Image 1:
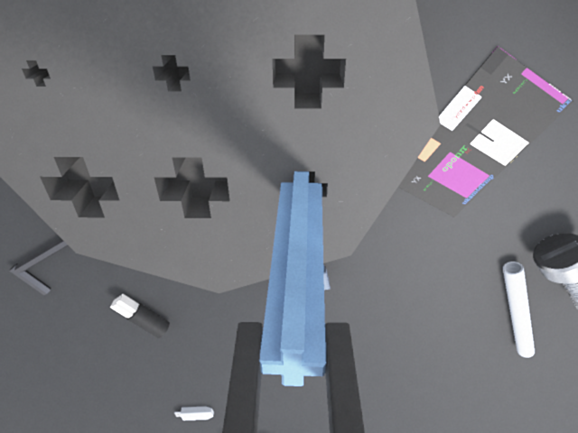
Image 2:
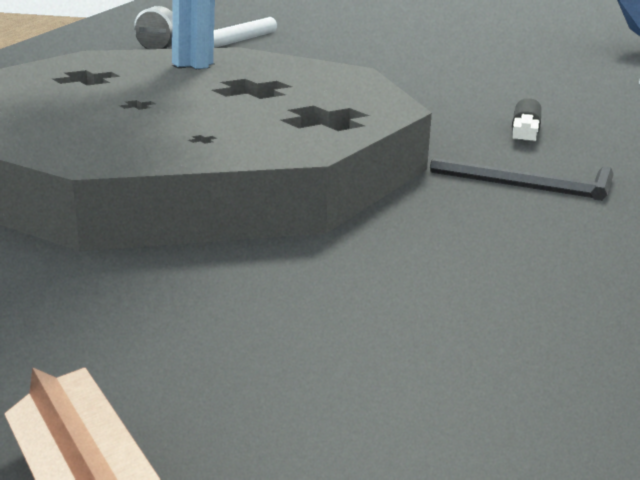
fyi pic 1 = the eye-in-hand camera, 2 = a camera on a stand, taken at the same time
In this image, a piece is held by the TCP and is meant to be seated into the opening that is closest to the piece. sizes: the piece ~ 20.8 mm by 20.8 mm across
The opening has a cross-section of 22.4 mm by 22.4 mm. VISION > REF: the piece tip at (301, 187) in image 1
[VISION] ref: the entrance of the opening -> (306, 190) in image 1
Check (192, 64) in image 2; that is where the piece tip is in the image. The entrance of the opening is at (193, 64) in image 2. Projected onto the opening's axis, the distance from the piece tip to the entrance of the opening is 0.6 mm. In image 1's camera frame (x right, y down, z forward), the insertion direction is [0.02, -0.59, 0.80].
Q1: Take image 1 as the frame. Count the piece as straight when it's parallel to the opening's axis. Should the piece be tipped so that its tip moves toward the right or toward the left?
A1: Its tip should move toward the left.
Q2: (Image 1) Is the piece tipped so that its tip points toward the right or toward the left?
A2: Its tip points toward the right.
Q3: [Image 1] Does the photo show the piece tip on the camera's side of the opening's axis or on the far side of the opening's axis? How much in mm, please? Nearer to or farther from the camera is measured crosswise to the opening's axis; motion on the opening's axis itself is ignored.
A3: Camera's side, 1.8 mm
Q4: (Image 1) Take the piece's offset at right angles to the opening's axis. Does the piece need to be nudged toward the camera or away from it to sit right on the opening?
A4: Away from it
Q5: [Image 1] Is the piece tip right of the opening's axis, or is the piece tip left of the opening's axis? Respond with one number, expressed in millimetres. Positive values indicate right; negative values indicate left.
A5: -2.4
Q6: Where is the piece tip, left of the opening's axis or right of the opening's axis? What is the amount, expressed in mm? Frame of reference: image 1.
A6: Left, 2.4 mm
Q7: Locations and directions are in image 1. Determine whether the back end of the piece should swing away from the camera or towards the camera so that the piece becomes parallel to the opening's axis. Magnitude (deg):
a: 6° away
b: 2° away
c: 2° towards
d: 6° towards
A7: c
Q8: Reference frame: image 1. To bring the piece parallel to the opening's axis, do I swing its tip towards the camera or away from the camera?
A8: Away
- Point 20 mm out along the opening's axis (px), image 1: (306, 212)
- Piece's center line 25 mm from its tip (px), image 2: (193, 17)
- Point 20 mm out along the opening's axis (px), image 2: (192, 26)
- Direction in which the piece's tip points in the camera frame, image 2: [-0.08, 0.91, 0.41]
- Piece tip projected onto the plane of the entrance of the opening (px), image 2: (192, 66)
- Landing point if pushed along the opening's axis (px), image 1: (301, 187)
